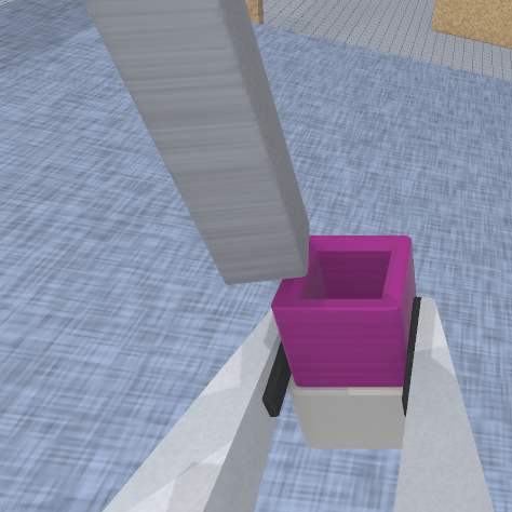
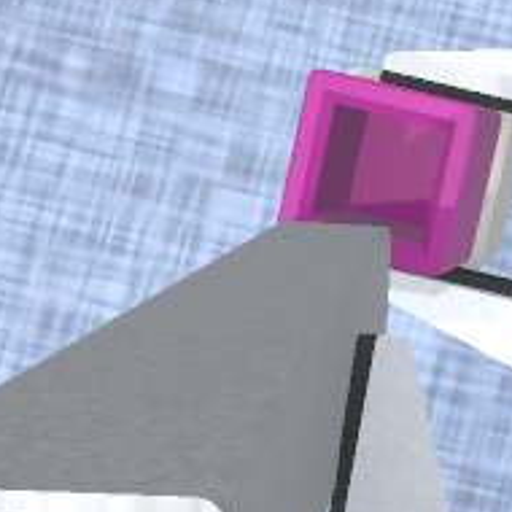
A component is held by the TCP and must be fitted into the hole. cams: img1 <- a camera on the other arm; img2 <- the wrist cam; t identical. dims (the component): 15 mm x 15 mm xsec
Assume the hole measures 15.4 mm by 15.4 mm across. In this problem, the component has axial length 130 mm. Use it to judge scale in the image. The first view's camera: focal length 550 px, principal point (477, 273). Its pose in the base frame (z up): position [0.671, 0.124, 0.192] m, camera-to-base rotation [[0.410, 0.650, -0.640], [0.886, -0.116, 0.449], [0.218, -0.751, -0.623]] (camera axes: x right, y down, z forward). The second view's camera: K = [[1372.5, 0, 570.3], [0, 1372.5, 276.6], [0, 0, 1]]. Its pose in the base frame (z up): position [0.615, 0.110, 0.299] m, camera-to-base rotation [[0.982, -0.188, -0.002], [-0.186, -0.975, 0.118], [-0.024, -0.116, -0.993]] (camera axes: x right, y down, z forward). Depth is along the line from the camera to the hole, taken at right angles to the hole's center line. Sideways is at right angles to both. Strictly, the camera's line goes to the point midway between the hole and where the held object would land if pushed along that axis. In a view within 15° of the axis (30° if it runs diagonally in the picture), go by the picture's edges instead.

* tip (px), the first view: (269, 251)
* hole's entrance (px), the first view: (346, 268)
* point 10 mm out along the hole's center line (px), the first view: (338, 224)
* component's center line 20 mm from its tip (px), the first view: (237, 168)
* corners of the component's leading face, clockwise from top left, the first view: (233, 229), (309, 221), (307, 276), (223, 285)
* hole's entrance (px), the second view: (375, 173)
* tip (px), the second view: (331, 280)
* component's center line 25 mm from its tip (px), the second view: (311, 306)
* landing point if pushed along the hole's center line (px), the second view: (336, 278)
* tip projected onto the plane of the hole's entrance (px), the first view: (272, 262)
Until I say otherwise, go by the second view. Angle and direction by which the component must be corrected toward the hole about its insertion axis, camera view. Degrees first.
9.9° clockwise
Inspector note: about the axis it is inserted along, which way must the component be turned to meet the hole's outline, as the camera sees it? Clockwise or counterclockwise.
clockwise
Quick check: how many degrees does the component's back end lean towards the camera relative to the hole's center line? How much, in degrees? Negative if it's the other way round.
10.1
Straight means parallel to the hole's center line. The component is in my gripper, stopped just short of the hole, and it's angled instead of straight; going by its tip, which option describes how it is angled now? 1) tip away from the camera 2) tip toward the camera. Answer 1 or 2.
1
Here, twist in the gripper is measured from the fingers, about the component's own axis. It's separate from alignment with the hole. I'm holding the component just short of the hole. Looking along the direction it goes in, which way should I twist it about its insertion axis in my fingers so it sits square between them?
Counterclockwise
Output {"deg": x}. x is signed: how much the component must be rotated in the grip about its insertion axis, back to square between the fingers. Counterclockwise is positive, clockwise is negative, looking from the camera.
{"deg": 2.9}
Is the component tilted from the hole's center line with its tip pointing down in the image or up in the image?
up
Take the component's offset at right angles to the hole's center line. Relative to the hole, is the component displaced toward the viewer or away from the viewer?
Away from the viewer
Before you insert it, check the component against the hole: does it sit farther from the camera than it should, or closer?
Farther
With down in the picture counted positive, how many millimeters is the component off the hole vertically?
13 mm
